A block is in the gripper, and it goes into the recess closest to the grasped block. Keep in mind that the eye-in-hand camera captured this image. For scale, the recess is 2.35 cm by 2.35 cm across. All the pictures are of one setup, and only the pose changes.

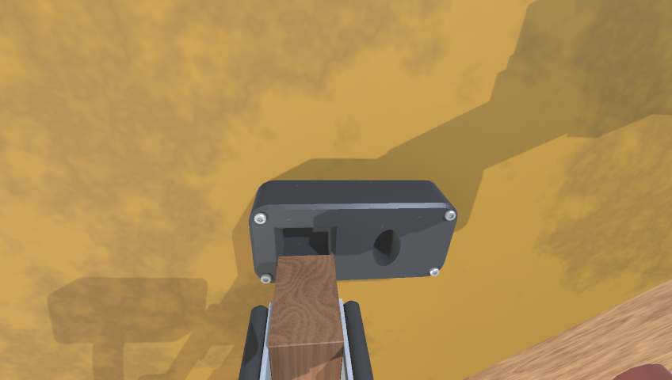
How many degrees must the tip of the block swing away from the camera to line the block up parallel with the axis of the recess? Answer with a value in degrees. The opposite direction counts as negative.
0.0

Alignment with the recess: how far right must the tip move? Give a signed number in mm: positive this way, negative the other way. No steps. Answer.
0.0

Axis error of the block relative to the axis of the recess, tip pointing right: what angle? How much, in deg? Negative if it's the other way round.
0.0

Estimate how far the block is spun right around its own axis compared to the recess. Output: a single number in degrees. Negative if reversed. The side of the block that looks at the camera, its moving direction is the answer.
0.0

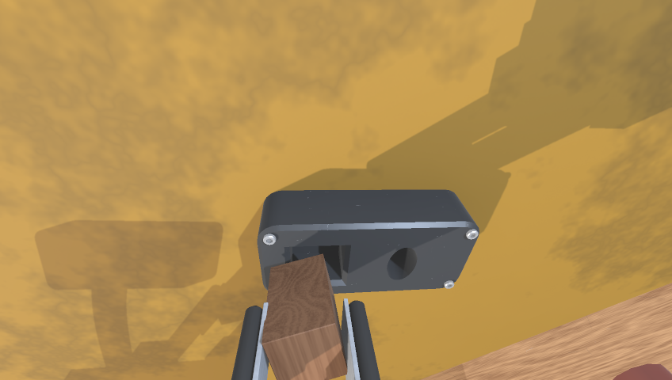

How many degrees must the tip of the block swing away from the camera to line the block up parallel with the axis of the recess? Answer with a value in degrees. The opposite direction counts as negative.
-16.4

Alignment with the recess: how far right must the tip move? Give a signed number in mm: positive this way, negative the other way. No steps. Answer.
6.1

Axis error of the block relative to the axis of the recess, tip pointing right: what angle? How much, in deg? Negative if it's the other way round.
-2.5

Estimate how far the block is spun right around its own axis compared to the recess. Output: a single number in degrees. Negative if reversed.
-13.4

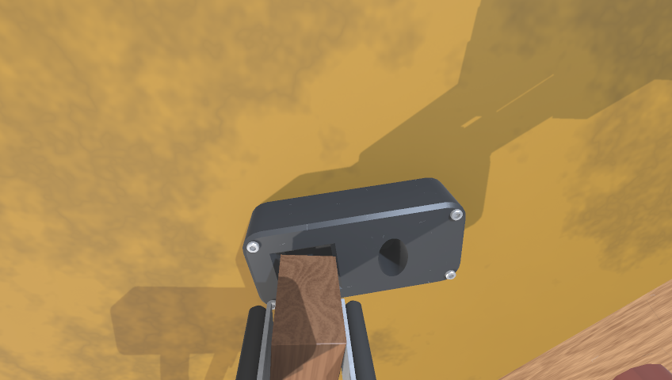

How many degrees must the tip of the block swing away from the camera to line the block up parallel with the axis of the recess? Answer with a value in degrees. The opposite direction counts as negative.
0.0

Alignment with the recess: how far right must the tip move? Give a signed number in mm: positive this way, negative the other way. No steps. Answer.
0.7

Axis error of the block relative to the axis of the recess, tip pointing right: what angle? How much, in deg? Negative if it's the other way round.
0.0

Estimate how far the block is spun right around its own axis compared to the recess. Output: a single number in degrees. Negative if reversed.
14.4

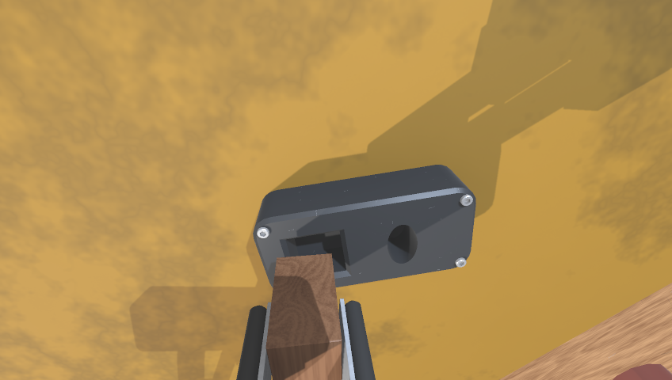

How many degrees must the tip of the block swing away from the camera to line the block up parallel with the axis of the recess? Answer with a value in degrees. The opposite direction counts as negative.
-0.2

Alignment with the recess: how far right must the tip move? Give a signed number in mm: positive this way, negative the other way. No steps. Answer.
4.7

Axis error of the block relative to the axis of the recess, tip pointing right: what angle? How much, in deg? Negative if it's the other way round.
-1.5

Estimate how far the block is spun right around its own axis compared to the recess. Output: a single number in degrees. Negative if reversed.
7.3

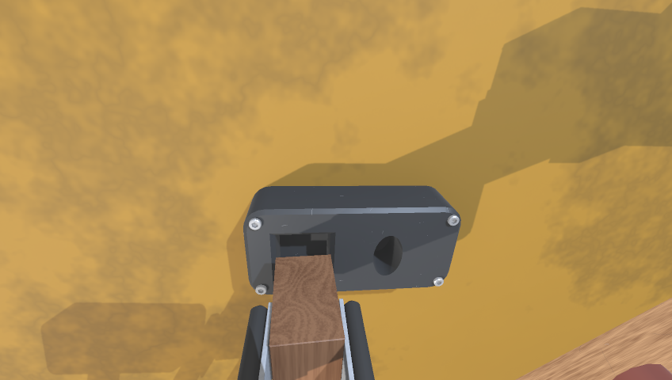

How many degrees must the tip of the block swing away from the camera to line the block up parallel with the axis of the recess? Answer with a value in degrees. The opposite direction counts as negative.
2.5

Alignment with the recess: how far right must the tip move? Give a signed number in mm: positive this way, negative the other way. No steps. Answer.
-0.2

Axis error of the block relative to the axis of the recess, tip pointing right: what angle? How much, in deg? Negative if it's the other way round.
-2.1

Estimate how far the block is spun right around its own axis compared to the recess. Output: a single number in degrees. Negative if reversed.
0.0

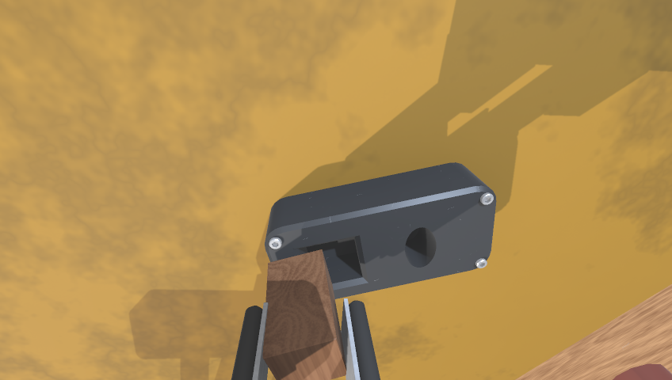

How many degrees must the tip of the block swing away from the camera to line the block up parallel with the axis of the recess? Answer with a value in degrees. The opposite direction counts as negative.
2.5

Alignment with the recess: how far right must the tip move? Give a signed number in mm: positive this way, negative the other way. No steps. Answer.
12.9

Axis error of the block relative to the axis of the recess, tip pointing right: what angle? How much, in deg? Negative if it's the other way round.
-3.5

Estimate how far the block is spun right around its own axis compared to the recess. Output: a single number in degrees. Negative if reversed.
-0.3

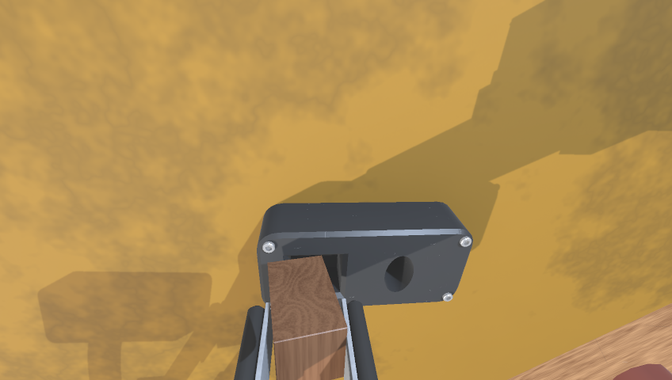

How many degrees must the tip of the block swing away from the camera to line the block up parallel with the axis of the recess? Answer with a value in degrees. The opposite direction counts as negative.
-6.4

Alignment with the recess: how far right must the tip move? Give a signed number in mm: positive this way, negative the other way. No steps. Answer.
8.5

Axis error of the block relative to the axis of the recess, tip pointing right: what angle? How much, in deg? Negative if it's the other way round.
-9.0

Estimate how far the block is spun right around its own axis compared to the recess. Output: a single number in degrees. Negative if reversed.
0.0

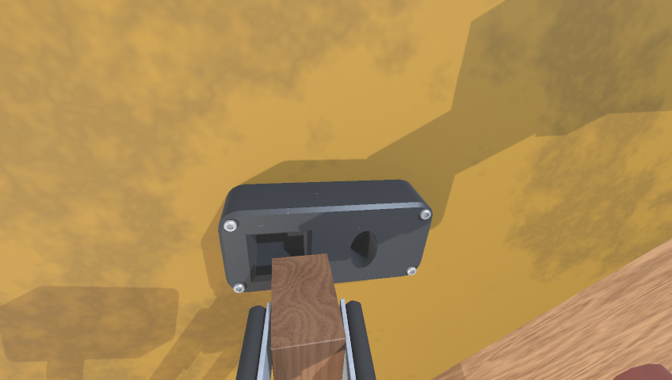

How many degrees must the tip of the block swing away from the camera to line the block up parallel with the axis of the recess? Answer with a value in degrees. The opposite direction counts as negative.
0.0

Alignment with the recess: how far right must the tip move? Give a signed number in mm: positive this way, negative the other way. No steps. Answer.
-7.7

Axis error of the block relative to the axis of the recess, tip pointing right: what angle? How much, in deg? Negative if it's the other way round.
0.0

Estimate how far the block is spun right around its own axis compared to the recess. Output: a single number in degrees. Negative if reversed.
-0.7
